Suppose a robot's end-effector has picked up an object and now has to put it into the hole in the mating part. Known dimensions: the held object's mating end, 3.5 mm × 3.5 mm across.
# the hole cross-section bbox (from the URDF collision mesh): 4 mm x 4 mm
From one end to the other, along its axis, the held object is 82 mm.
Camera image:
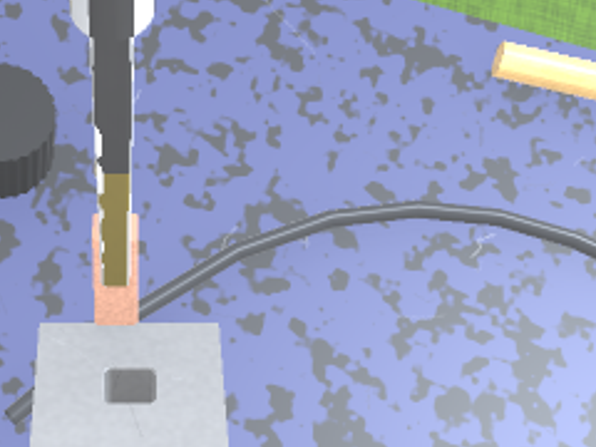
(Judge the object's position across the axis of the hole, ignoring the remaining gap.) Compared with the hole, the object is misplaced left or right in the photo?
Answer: Left

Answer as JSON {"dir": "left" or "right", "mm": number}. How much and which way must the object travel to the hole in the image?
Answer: {"dir": "right", "mm": 1.0}

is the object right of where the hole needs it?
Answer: no

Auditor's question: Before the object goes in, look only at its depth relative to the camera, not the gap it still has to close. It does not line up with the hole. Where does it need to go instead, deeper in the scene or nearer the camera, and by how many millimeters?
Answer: Nearer the camera, 6.6 mm
